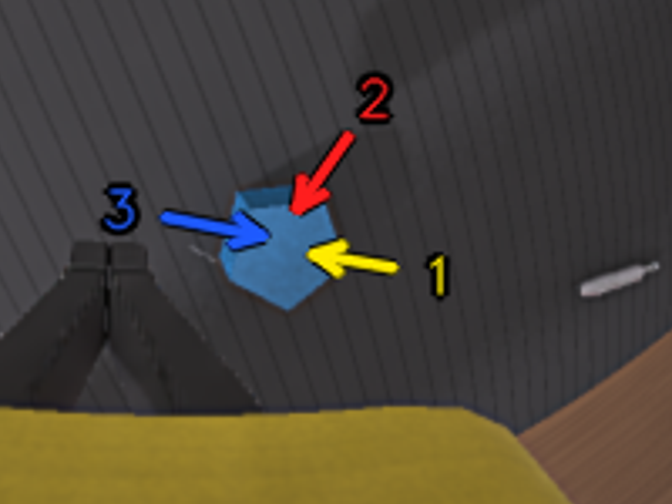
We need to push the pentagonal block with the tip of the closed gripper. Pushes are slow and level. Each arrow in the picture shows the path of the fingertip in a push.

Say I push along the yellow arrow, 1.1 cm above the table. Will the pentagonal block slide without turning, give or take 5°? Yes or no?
Yes
